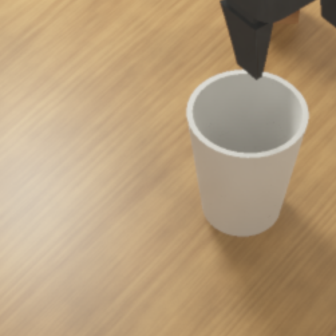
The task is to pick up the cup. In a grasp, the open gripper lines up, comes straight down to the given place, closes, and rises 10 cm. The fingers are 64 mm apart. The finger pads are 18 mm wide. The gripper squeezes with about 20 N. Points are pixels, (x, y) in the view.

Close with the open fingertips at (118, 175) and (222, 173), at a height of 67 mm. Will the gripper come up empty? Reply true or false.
true
